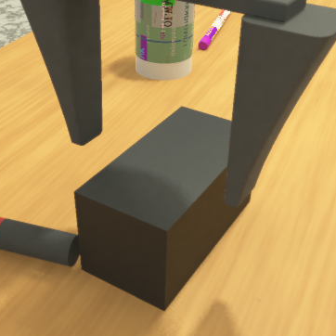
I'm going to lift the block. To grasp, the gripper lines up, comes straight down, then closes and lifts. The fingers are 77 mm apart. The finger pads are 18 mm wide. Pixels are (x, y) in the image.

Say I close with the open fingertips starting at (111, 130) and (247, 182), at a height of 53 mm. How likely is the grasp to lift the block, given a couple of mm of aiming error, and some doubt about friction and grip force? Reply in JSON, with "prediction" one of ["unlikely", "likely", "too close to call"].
{"prediction": "unlikely"}
